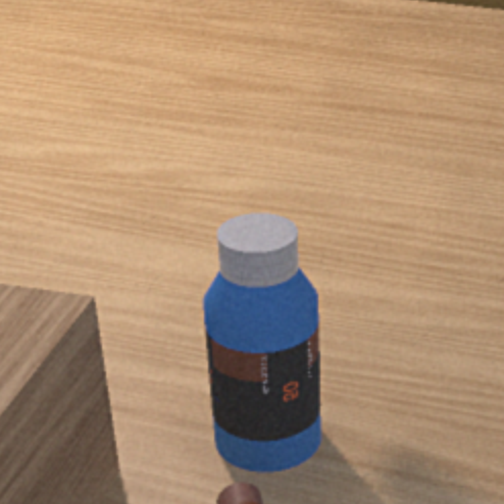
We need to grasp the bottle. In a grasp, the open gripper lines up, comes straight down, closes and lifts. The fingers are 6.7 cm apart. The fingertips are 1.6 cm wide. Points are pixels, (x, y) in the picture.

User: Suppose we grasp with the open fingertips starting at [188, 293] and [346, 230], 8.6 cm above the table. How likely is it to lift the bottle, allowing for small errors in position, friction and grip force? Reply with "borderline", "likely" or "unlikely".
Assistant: borderline
